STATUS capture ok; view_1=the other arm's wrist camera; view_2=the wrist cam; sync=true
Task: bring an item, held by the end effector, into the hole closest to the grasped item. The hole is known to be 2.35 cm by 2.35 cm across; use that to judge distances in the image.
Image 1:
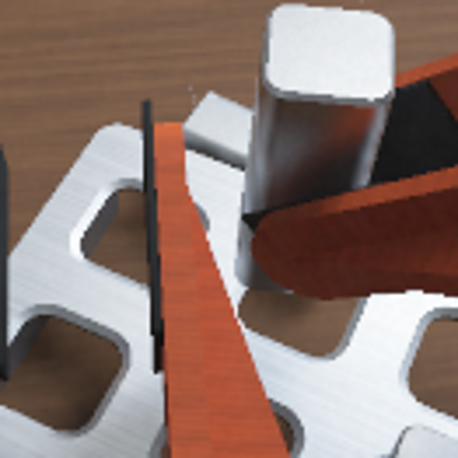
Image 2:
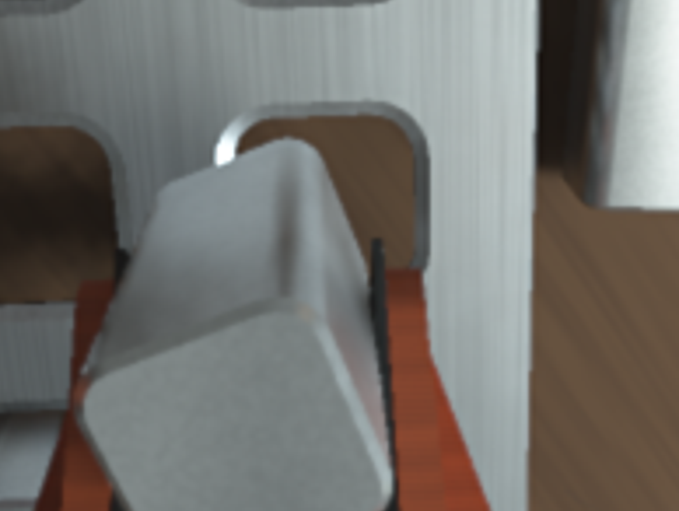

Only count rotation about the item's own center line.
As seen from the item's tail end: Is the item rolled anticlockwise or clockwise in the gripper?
anticlockwise

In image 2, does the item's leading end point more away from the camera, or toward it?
away

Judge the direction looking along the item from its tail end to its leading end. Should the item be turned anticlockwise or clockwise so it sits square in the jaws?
clockwise

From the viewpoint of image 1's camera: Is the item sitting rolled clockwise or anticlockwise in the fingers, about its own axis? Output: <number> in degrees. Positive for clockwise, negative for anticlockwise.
-20

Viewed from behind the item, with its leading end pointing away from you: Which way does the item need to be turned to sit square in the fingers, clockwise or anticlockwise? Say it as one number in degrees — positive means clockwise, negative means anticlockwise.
+20
